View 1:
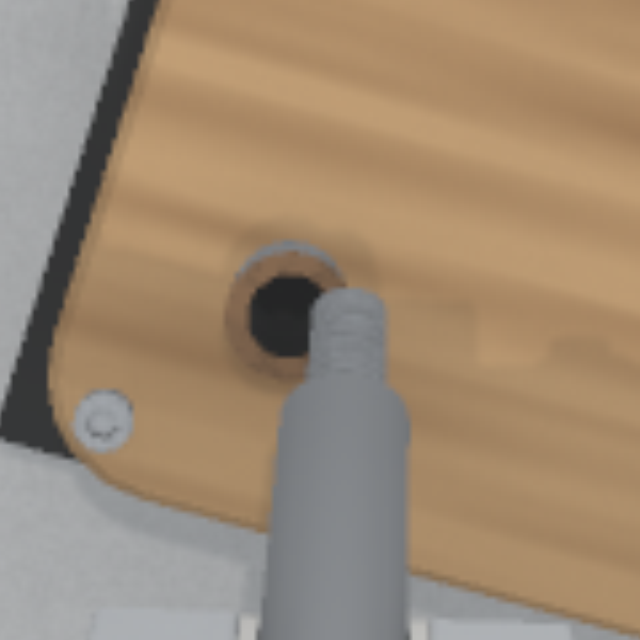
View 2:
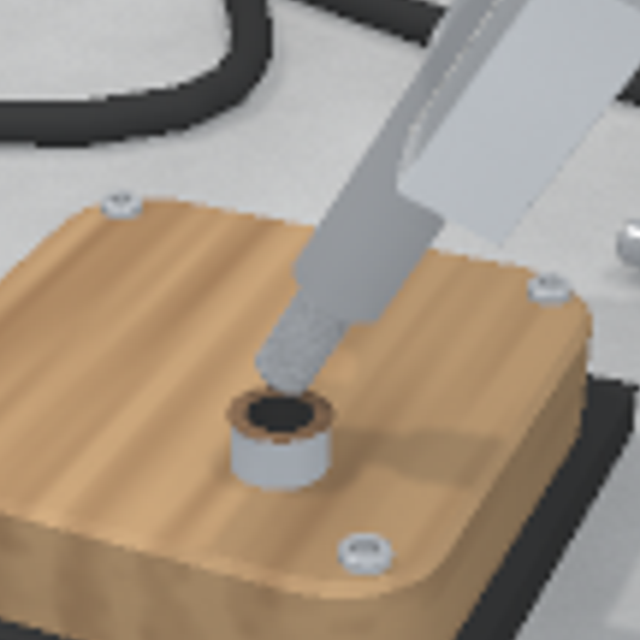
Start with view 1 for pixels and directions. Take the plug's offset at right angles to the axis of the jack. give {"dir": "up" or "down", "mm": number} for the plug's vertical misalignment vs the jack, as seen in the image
{"dir": "up", "mm": 1}
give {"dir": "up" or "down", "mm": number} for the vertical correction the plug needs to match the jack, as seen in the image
{"dir": "down", "mm": 1}
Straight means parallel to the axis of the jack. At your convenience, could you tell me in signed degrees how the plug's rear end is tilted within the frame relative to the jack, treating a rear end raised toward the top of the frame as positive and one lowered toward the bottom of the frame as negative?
-27.6°
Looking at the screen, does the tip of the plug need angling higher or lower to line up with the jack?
Lower
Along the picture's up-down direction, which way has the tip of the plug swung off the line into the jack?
Upward
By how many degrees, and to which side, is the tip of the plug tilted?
4.0° to the right
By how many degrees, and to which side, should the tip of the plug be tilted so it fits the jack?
4.0° to the left
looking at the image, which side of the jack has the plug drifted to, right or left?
right
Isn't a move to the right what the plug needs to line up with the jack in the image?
No
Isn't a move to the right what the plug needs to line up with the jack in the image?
No
